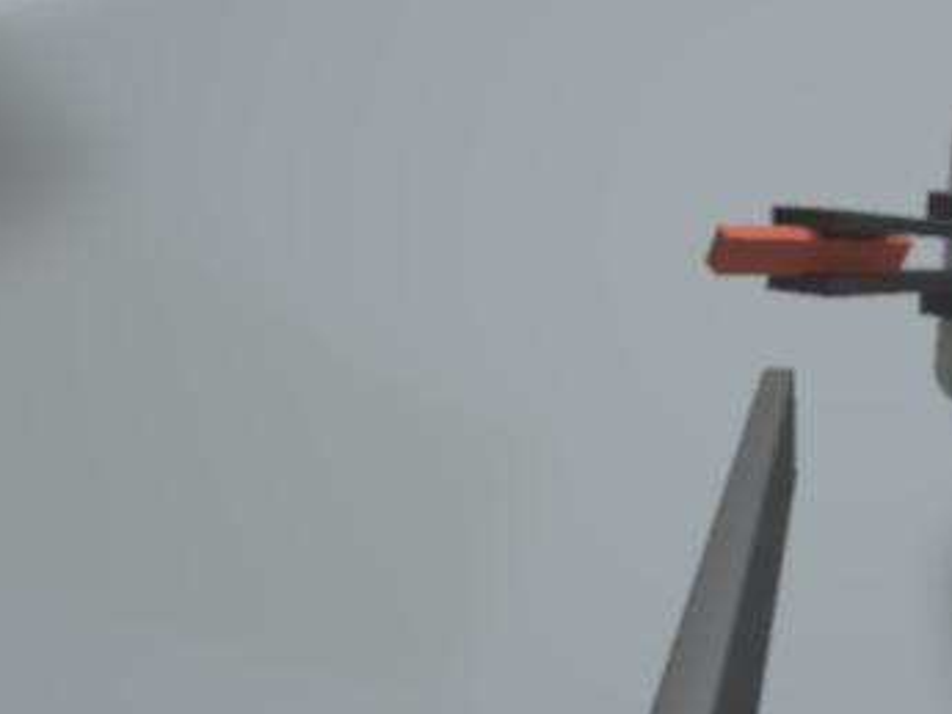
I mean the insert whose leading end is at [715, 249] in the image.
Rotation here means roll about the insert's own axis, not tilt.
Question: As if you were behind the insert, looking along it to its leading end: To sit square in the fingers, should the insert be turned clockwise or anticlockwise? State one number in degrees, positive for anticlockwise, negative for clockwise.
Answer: -30
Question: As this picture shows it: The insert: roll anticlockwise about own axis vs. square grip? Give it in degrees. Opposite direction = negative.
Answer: -30
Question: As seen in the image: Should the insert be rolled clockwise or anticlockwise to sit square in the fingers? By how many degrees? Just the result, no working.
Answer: Anticlockwise, 30°
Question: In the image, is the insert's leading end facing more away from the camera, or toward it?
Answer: Toward
